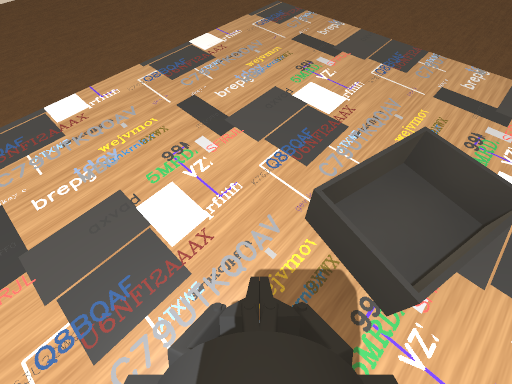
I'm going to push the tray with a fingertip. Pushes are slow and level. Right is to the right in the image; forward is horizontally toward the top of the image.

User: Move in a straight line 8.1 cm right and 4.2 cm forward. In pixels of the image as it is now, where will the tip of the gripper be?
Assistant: (376, 224)

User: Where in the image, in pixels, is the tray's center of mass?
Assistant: (404, 214)

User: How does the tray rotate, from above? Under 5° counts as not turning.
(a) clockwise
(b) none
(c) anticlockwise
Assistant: b

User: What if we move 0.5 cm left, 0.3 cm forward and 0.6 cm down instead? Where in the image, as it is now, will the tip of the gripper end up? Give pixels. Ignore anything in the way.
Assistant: (252, 286)

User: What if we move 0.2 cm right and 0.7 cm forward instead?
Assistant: (262, 277)

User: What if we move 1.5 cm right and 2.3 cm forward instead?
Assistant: (281, 250)
